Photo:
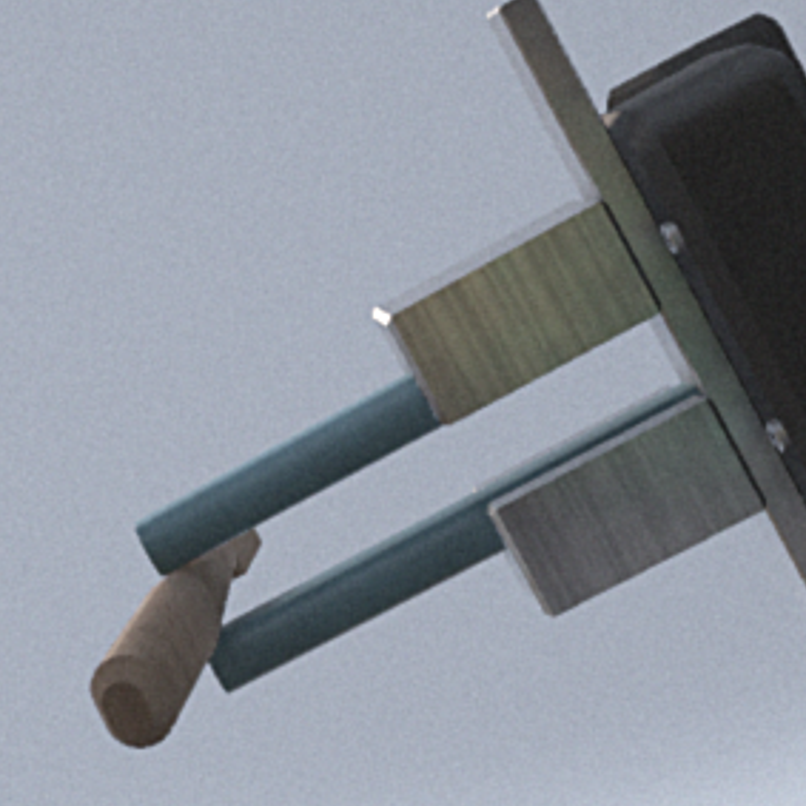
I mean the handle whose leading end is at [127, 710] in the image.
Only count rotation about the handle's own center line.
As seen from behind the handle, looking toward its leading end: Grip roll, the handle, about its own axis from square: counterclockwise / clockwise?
counterclockwise
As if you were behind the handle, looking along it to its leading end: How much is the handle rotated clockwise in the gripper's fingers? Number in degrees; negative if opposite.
-4
